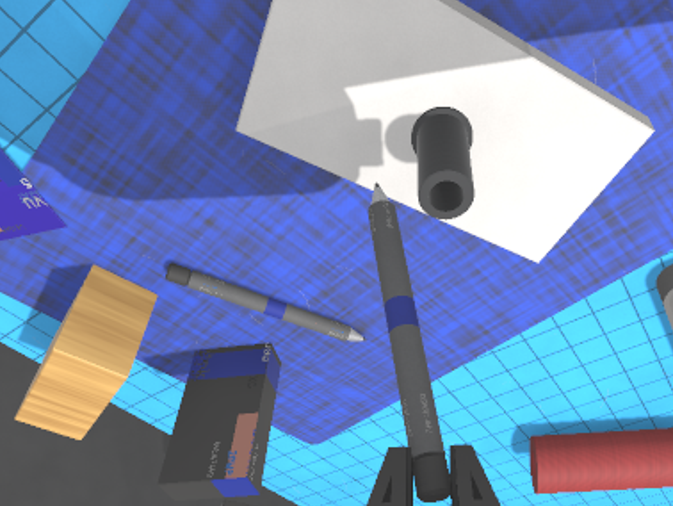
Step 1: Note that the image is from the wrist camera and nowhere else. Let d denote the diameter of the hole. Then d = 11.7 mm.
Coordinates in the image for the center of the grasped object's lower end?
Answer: (376, 183)

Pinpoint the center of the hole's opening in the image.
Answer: (446, 196)

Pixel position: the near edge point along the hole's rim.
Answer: (446, 180)

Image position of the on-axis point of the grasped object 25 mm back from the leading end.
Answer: (388, 245)

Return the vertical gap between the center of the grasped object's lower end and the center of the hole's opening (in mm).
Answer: 4

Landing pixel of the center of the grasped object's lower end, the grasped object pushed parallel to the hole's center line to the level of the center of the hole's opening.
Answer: (376, 176)

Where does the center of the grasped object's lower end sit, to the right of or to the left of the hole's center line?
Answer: Left

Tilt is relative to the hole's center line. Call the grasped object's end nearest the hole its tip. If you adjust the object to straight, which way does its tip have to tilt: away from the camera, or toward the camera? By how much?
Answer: Away from the camera, 11 degrees

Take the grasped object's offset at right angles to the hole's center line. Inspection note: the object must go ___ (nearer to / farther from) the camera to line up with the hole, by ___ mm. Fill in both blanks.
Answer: Farther from, 8 mm

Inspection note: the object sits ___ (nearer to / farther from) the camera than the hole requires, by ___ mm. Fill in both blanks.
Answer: Nearer to, 8 mm

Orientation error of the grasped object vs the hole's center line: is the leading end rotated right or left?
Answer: Left

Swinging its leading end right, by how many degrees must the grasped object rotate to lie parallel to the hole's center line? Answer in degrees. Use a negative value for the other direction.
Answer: 9
